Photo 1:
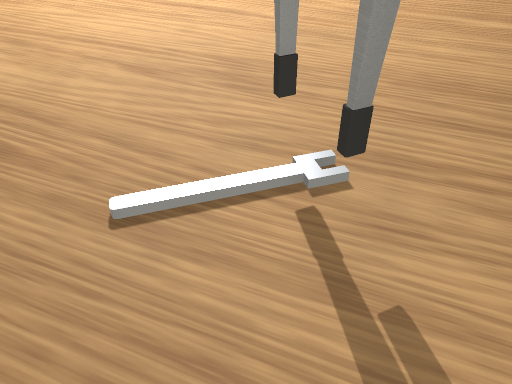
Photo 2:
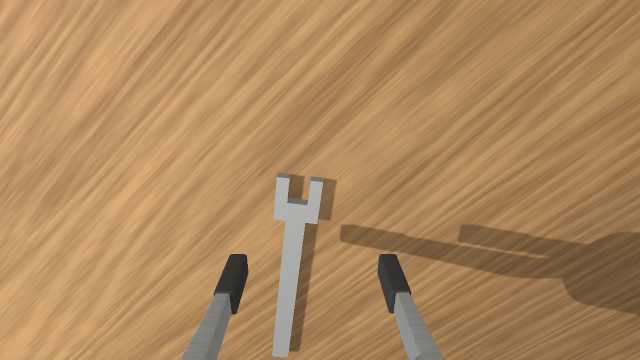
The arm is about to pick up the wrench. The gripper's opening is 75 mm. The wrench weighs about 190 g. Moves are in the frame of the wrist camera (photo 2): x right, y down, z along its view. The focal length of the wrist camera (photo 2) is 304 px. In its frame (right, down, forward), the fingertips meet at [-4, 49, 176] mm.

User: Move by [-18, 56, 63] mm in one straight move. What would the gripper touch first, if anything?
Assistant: Nothing

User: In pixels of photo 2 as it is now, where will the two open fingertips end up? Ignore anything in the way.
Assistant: [243, 314] and [339, 313]

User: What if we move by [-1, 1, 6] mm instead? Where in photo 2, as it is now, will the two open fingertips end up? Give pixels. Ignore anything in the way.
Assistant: [248, 263] and [374, 263]

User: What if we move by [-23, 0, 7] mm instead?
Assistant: [212, 260] and [337, 260]

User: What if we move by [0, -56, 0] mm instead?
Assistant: [247, 166] and [378, 167]

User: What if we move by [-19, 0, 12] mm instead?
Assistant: [221, 259] and [343, 258]
